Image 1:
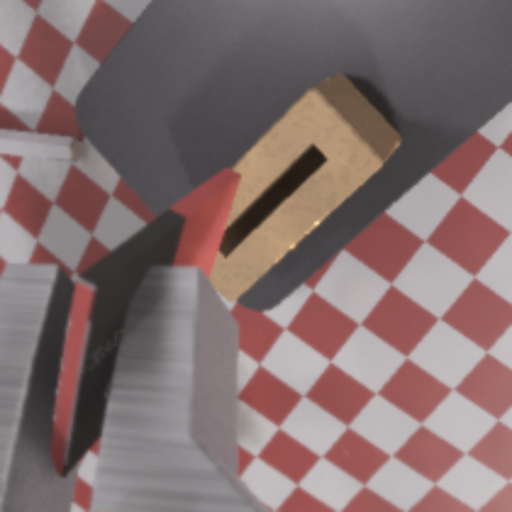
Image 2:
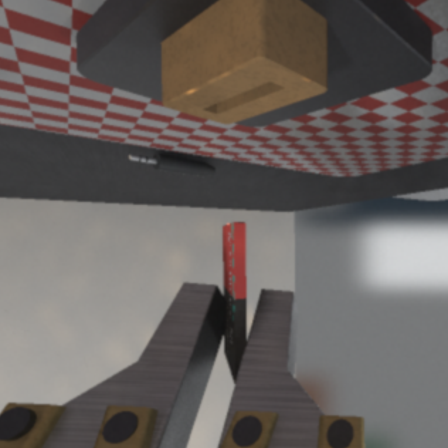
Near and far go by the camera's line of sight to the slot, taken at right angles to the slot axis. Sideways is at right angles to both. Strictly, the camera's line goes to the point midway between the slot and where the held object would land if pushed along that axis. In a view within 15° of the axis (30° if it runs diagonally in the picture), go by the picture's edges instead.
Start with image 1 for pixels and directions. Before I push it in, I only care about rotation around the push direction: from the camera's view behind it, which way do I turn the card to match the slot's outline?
Clockwise
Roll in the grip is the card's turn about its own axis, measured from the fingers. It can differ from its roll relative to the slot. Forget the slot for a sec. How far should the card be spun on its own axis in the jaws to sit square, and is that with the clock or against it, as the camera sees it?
25 degrees against the clock
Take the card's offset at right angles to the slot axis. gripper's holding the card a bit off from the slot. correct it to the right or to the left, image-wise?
to the left
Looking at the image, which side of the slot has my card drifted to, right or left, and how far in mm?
Right, 2.6 mm
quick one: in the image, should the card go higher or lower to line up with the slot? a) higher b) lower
b
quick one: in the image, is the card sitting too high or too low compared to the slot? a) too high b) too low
a
